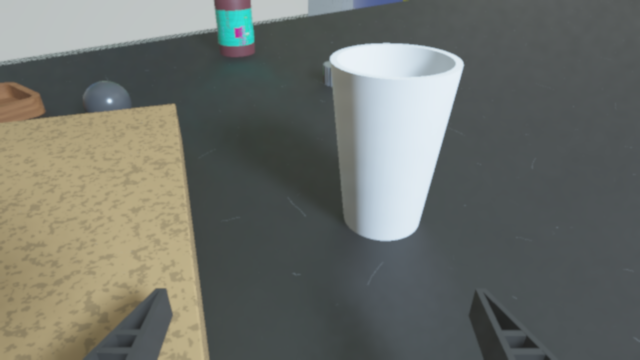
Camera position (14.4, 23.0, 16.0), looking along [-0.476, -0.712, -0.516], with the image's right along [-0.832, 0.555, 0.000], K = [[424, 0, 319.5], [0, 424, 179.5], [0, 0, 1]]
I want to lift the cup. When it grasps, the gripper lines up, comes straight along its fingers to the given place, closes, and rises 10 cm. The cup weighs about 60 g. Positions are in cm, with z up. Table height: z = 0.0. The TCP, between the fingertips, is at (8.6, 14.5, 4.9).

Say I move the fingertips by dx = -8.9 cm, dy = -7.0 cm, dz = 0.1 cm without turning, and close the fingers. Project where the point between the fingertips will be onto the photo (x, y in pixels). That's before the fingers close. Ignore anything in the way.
(382, 154)

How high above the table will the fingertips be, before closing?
5.0 cm

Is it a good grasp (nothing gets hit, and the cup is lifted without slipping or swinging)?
Yes
